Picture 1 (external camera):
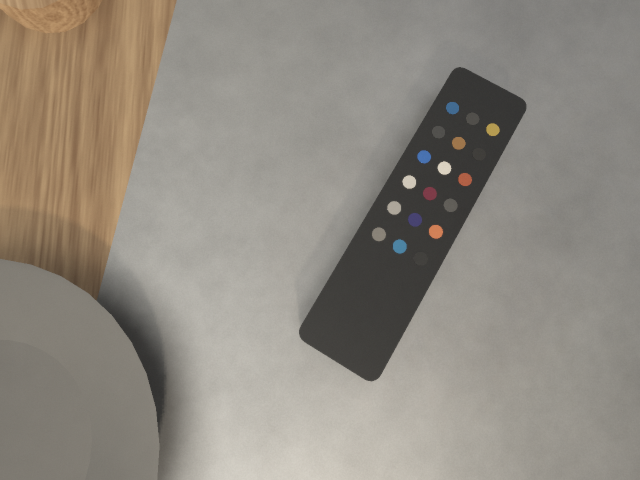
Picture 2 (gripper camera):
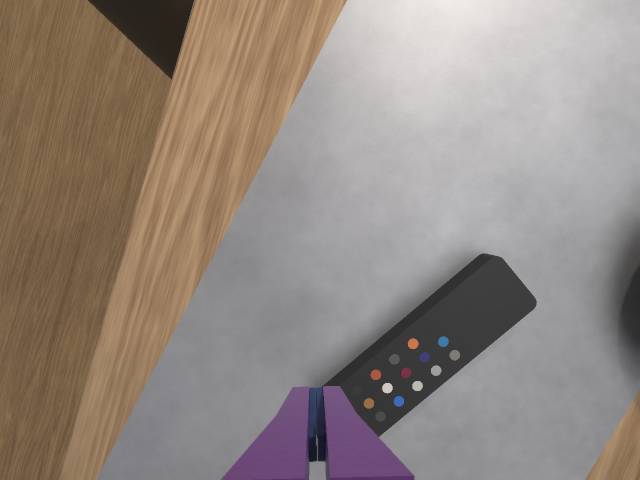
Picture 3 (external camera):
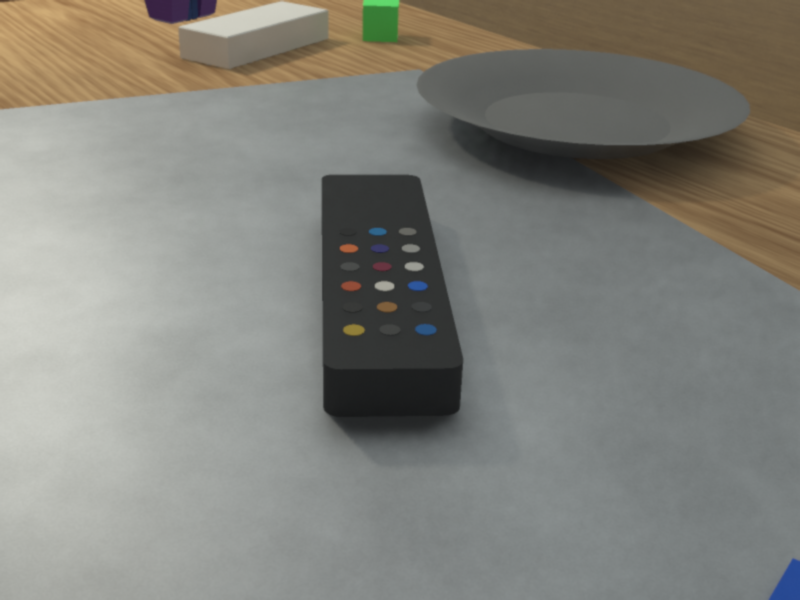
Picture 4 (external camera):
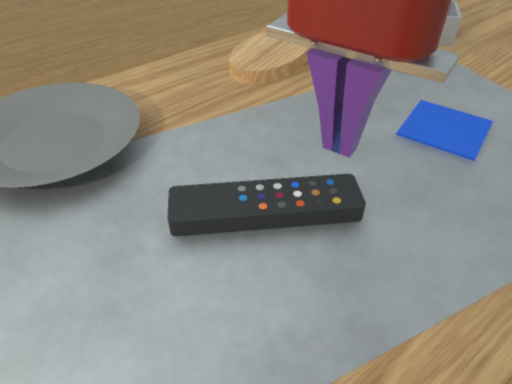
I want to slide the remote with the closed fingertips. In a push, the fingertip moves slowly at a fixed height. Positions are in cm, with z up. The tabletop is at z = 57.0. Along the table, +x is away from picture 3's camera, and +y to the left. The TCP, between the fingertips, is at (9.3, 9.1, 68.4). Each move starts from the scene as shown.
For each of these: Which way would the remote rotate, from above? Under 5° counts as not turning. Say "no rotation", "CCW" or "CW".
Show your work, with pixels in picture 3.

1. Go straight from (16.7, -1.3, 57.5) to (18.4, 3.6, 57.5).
Center of mass: (379, 274)
Path: (479, 250) to (364, 230)
Looking along the push, its line passes 4.6 cm right of the center of mass.
Pushing on the right turns it counterclockwise.
Answer: CCW

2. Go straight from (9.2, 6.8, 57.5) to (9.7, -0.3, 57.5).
Center of mass: (379, 274)
Path: (266, 333) to (467, 331)
Looking along the push, its line passes 3.8 cm right of the center of mass.
Pushing on the right turns it counterclockwise.
Answer: CCW

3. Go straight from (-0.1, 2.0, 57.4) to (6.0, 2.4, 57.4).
Center of mass: (379, 274)
Path: (402, 505) to (389, 385)
Looking along the push, its line passes 0.1 cm left of the center of mass.
That leaves almost no lever to turn it.
Answer: no rotation

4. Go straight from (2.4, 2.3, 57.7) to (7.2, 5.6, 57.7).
Center of mass: (379, 274)
Path: (393, 444) to (294, 358)
Looking along the push, its line passes 5.8 cm left of the center of mass.
Pushing on the left turns it clockwise.
Answer: CW

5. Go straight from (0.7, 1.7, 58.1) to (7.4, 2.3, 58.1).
Center of mass: (379, 274)
Path: (412, 468) to (393, 347)
Looking along the push, its line passes 0.1 cm right of the center of mass.
That leaves almost no lever to turn it.
Answer: no rotation
